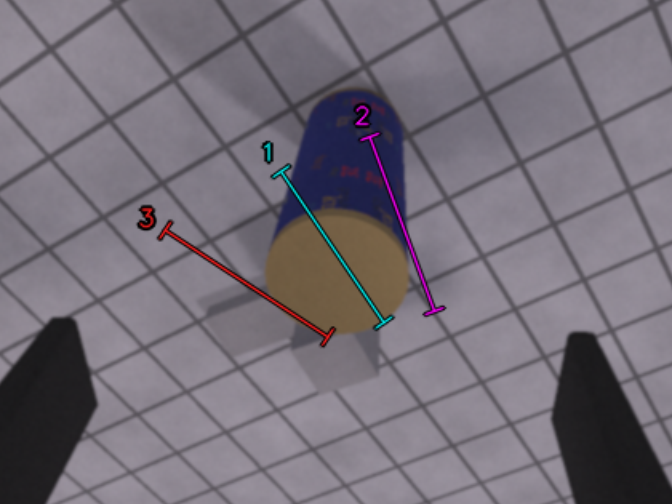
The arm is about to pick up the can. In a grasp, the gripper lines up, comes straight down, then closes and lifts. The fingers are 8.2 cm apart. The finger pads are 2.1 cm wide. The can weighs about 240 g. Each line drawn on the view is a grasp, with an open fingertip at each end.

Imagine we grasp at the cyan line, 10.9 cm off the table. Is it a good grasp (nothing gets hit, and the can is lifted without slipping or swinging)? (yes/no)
yes
